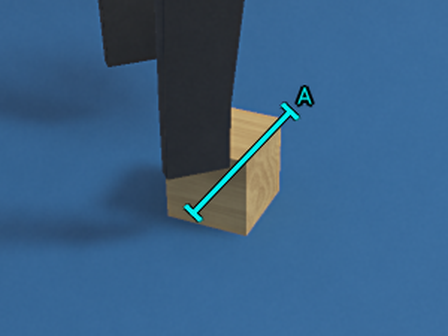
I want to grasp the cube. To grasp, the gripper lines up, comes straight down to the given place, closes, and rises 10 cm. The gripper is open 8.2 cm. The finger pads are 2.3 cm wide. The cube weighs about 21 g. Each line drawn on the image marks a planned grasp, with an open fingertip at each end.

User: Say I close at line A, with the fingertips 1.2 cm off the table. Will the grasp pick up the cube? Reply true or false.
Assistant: true
